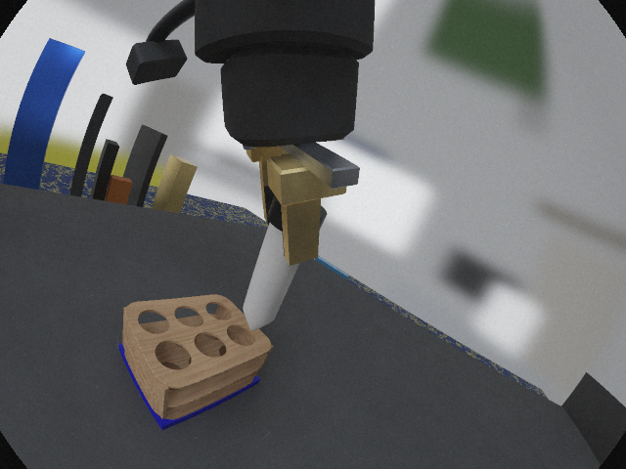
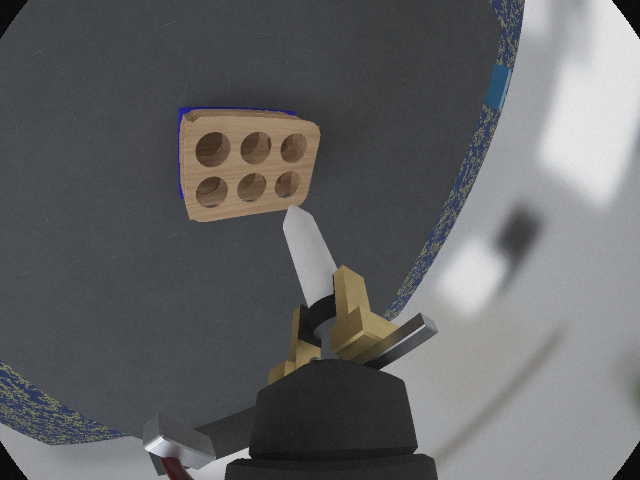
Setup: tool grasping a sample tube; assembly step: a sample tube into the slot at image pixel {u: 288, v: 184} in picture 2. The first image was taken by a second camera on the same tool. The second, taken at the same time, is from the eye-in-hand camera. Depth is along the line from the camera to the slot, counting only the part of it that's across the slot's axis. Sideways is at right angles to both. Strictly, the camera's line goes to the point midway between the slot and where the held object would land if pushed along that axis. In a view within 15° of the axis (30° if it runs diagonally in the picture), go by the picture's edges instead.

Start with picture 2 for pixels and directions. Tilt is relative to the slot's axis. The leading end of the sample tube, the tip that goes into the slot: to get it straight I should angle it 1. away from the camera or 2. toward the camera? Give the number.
2
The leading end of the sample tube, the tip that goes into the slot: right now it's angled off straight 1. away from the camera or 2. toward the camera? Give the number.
1
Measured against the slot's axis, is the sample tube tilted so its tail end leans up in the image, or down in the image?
down
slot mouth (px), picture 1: [241, 334]
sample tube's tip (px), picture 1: [253, 327]
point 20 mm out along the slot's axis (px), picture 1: [248, 318]
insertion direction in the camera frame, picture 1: [-0.44, 0.88, 0.15]
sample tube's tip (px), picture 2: [292, 207]
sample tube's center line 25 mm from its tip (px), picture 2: [299, 225]
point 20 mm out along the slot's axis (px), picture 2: [299, 194]
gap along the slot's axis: 21 mm
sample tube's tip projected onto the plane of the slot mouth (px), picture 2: [281, 196]
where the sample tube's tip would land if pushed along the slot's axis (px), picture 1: [245, 345]
